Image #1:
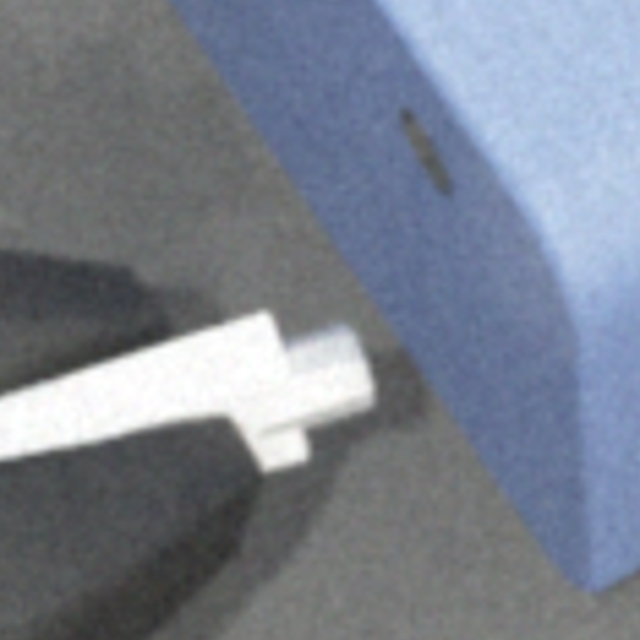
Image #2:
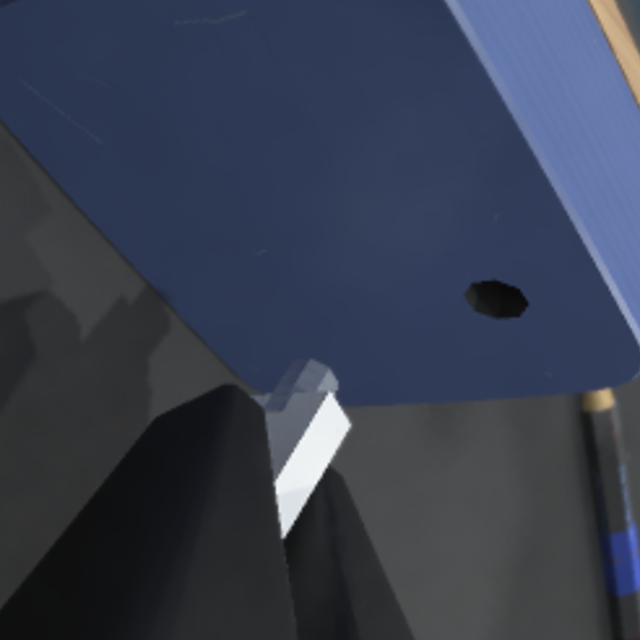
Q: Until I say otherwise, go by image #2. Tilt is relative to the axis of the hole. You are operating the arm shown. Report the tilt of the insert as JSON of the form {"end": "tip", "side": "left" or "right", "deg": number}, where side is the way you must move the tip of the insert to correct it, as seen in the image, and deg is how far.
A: {"end": "tip", "side": "left", "deg": 8}
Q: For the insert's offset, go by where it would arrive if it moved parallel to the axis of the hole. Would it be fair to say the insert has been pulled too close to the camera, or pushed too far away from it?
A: pushed
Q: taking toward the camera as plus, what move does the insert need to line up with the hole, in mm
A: +14.1 mm
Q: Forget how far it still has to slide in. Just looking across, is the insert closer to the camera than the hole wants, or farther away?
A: farther away
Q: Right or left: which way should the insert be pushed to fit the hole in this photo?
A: It should be pushed to the right.
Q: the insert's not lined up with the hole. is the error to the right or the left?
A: to the left
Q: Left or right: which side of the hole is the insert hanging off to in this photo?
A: left
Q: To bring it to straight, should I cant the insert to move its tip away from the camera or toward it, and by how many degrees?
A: Tip toward the camera, 11°
